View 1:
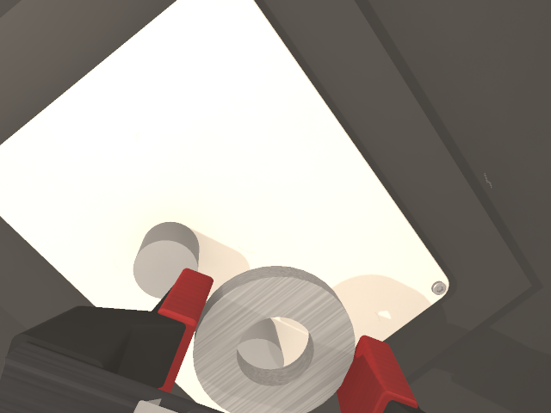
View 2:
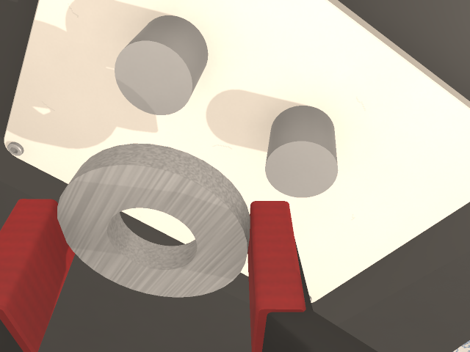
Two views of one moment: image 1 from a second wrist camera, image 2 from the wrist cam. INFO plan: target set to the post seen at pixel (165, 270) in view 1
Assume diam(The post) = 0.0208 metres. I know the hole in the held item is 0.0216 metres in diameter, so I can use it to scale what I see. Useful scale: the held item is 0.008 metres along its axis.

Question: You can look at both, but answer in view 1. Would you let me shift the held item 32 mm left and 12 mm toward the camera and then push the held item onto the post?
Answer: Yes. It's already straight, so go ahead.
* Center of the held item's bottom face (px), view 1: (272, 337)
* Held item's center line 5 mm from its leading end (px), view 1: (274, 346)
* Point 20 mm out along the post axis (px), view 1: (159, 298)
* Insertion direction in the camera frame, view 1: [-0.14, -0.27, 0.95]
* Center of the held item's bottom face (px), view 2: (161, 217)
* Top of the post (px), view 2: (300, 171)
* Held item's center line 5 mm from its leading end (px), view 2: (155, 232)
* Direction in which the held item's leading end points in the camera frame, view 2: [0.13, -0.63, 0.77]
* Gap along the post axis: 24 mm
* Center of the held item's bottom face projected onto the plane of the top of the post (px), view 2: (185, 159)
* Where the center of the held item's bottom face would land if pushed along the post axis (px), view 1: (263, 298)
